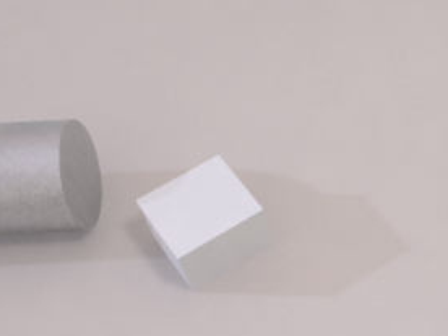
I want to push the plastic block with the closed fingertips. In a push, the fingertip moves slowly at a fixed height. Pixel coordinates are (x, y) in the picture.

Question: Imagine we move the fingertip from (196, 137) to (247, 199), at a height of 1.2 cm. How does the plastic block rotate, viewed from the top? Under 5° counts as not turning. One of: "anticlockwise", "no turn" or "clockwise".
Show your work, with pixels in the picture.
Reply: In the picture, it goes mostly down.
The center of mass is at (206, 223).
The push's line passes right of the center of mass.
Pushing down, right of the center of mass, turns it clockwise.
Answer: clockwise
